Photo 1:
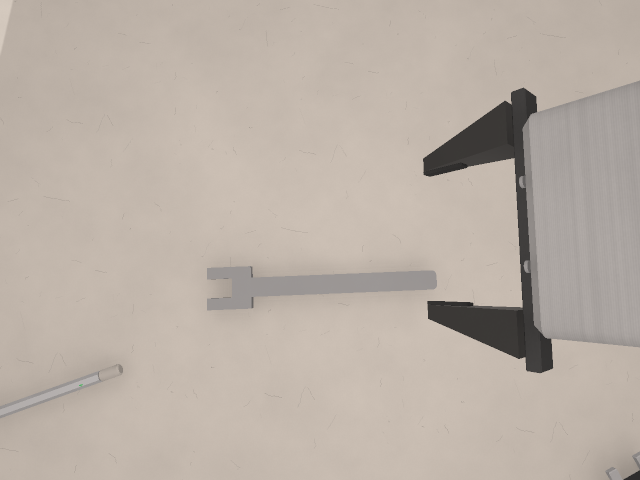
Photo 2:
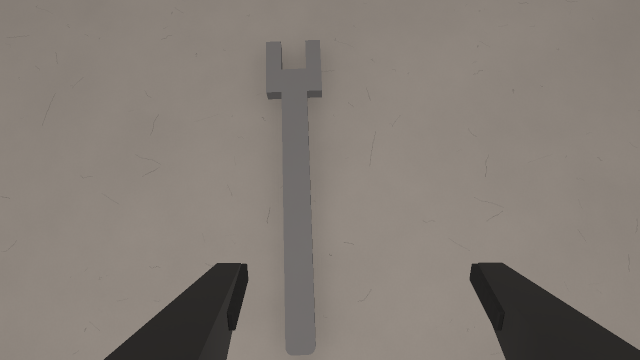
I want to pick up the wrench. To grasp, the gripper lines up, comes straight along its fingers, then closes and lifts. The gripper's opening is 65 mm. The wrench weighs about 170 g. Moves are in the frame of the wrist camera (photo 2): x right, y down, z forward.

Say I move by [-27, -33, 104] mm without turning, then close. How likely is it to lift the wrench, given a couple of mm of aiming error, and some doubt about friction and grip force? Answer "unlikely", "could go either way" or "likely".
likely

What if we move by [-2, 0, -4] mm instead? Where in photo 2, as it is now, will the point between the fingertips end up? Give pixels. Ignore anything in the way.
[352, 274]

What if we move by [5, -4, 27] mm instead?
[366, 245]
